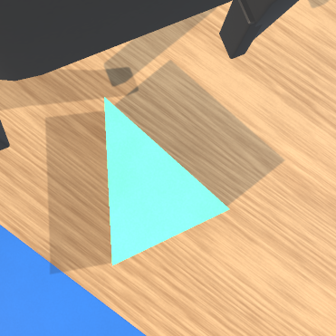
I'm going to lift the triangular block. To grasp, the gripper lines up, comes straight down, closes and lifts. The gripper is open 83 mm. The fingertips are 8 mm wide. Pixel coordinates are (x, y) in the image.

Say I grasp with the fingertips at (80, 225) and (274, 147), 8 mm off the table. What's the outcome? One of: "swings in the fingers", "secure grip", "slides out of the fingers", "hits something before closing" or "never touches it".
secure grip
